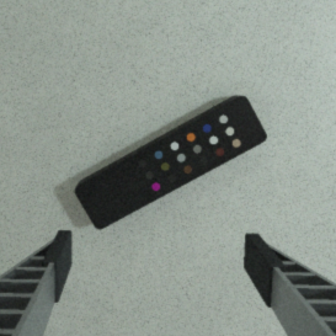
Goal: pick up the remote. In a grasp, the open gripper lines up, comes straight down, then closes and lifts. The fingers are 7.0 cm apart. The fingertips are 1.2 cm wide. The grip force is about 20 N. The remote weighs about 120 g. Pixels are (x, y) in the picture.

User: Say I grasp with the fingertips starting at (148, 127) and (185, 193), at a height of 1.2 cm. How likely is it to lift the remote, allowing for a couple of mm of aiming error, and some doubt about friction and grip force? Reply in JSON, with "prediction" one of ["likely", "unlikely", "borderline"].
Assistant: {"prediction": "likely"}
